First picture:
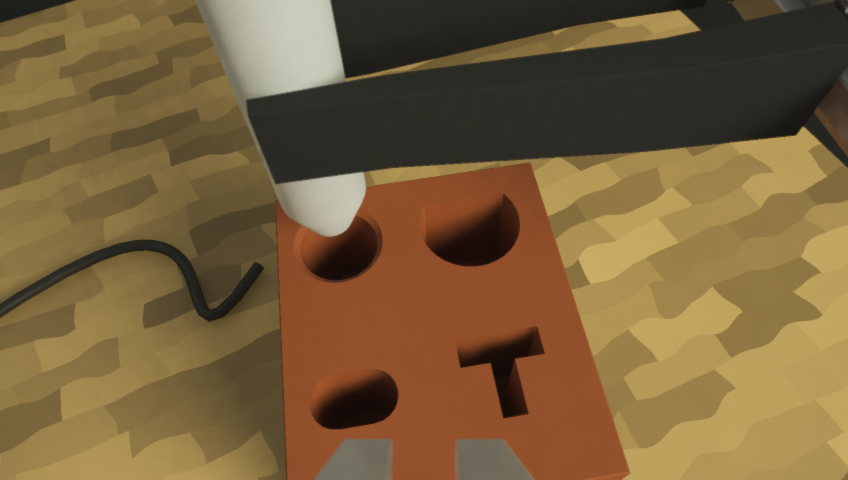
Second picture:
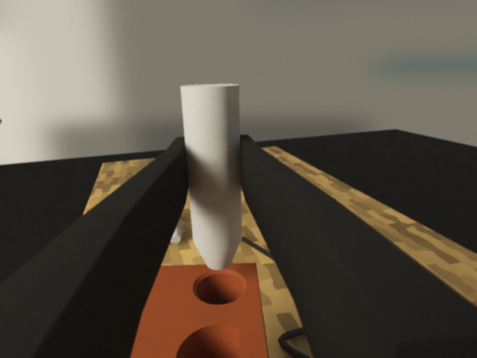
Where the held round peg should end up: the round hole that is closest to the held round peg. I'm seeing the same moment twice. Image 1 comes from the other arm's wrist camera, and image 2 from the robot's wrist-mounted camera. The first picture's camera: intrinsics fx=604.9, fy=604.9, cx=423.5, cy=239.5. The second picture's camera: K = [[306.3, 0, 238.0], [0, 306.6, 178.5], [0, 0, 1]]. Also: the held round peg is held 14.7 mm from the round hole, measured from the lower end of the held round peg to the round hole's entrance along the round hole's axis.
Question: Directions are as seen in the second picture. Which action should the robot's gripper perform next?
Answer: It's lined up and straight, so slide it straight in.
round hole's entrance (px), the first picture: (338, 242)
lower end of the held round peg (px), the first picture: (330, 218)
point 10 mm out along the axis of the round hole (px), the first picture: (333, 226)
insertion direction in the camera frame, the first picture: [0.03, 0.52, 0.86]
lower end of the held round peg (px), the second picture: (218, 262)
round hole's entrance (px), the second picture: (219, 285)
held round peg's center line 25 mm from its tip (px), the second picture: (216, 219)
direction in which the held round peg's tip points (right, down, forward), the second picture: [0.02, 0.94, 0.33]
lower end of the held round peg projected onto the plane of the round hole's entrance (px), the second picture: (220, 285)
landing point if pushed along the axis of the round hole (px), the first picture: (338, 242)
